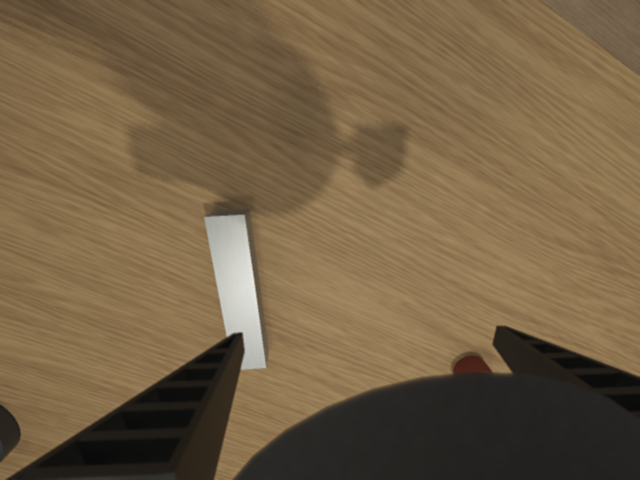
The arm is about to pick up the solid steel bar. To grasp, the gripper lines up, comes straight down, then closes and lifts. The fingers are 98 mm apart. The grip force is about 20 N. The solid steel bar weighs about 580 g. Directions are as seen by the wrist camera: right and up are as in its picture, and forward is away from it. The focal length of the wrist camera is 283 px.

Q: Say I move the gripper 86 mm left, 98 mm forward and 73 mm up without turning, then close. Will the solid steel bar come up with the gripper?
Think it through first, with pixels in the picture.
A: Open fingertips: (162, 194) and (297, 192)
Their height above the table: 6 mm
Way in: clear.
Between the pads: nothing. They close 9 mm to the side of it.
Answer: No.

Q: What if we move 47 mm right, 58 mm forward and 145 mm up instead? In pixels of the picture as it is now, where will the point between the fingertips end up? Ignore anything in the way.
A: (432, 60)

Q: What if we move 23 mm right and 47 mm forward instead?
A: (396, 309)

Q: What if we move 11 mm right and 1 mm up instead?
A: (398, 336)

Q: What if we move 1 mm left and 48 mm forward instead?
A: (353, 308)
